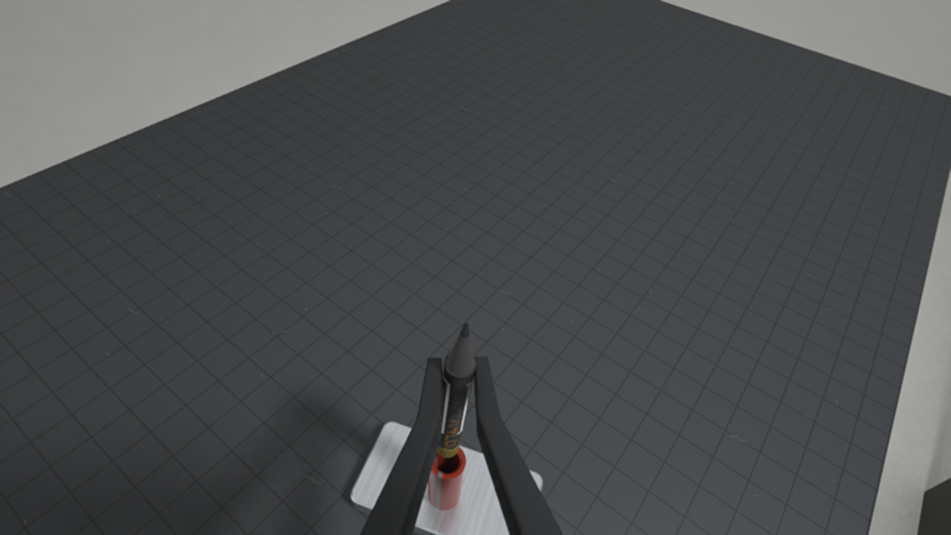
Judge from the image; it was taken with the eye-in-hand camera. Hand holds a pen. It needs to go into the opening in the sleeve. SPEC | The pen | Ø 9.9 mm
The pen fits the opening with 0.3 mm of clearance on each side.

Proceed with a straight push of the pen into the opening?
Not yet. Swing the pen's tail end 3 degrees away from the camera, pivoting on its lower end. Move the pen 0.7 mm right and 1.7 mm towards the camera. Then guide it straight in.
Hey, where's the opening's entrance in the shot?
(447,460)
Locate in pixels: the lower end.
(447,446)
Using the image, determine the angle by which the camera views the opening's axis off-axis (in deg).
23 degrees
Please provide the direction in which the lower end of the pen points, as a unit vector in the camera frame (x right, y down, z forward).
[-0.10, 0.64, 0.77]
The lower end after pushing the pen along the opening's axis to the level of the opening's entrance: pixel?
(446,456)
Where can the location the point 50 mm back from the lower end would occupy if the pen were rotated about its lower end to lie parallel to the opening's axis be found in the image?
(452,382)
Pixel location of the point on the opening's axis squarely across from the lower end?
(448,450)
